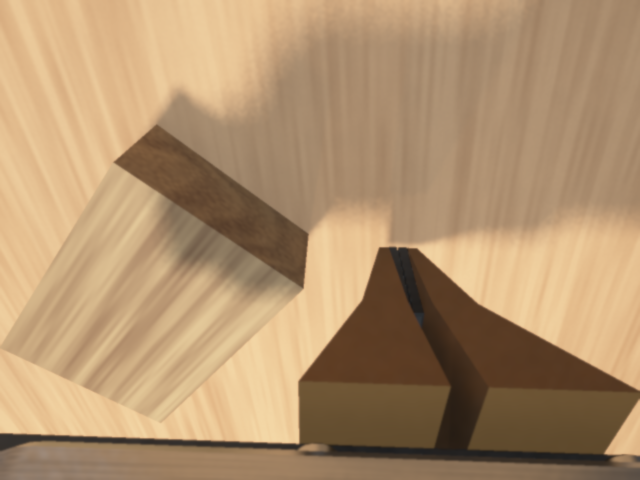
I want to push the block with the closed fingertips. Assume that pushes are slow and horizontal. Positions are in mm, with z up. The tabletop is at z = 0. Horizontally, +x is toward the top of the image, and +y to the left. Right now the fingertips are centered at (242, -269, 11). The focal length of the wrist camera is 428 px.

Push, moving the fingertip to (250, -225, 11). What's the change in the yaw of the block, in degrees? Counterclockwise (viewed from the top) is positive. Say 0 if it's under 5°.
20
